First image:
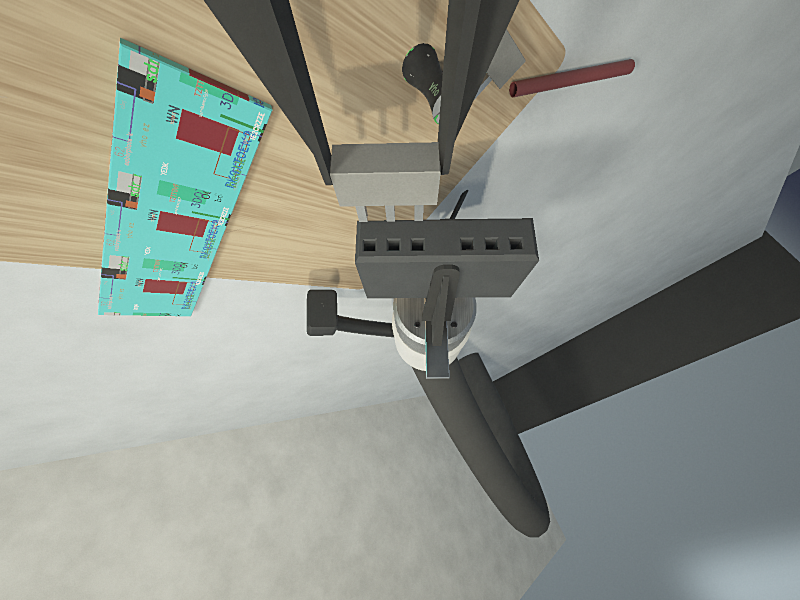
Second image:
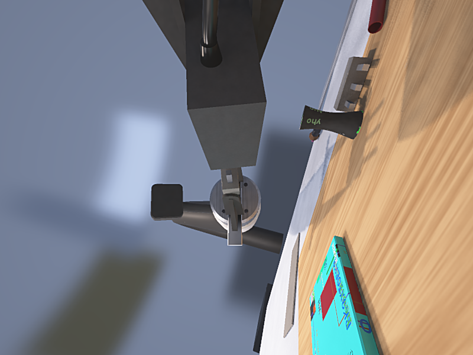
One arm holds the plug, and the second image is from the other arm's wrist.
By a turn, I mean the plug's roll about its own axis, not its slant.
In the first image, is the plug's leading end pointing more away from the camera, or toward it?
away

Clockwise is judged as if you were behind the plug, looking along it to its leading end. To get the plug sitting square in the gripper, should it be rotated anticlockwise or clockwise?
anticlockwise

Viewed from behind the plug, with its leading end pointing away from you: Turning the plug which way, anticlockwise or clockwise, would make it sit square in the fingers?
anticlockwise
